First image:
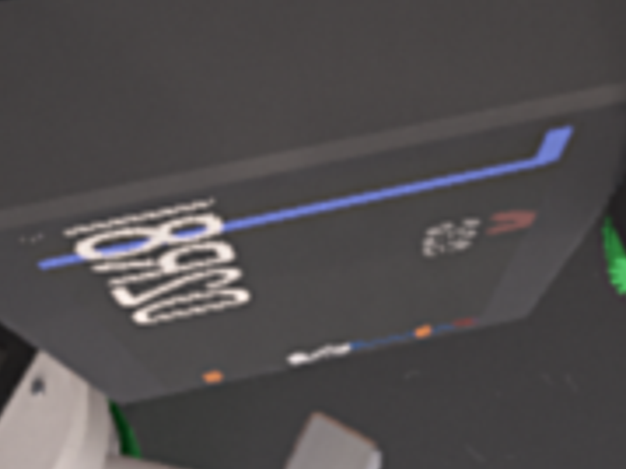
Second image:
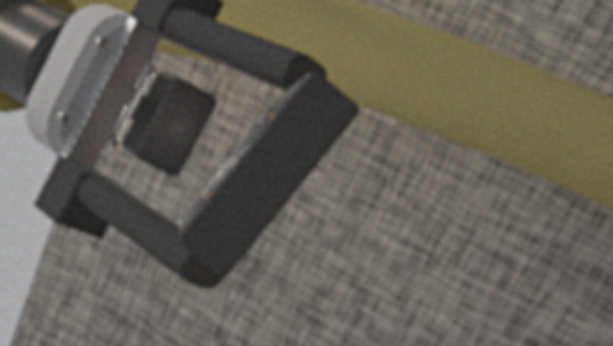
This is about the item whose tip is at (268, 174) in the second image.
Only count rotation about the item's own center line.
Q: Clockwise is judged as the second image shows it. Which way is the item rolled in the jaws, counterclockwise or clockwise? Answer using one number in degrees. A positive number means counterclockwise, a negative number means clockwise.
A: -11

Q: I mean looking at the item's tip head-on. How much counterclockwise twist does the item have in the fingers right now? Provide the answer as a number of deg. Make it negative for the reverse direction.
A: -11
